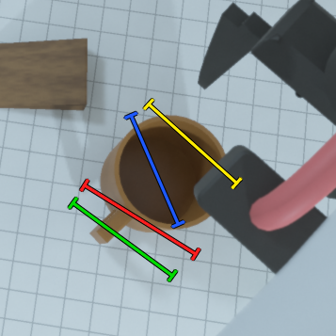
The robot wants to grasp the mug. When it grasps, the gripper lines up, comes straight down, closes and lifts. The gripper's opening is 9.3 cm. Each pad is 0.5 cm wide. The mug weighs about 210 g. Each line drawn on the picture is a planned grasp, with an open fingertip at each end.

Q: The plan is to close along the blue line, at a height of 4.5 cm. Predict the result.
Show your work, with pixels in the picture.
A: Open fingertips: (131, 115) and (178, 224)
Way in: a finger hits the mug at (194, 224).
Answer: A finger hits the mug on the way in.
